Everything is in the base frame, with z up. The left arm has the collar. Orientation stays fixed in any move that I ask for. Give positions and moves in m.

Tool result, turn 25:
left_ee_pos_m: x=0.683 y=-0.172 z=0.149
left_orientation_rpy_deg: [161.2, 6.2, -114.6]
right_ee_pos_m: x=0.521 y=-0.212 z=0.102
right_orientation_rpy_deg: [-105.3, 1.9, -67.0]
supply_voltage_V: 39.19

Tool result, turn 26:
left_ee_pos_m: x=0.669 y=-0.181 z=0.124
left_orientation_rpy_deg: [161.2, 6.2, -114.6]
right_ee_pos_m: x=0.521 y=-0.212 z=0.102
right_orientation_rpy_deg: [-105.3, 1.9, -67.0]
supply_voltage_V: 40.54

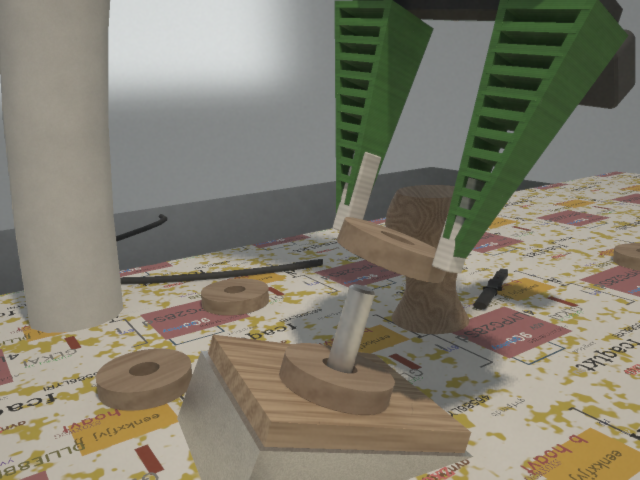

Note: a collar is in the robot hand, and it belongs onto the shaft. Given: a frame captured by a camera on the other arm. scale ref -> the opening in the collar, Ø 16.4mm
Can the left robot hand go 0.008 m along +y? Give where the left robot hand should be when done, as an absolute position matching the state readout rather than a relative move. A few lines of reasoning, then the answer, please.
Now at x=0.669 y=-0.181 z=0.124
Move by x=0.000 y=0.008 z=0.000
x: 0.669 + 0.000 = 0.669
y: -0.181 + 0.008 = -0.173
z: 0.124 + 0.000 = 0.124
Answer: x=0.669 y=-0.173 z=0.124
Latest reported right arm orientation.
[-105.3, 1.9, -67.0]
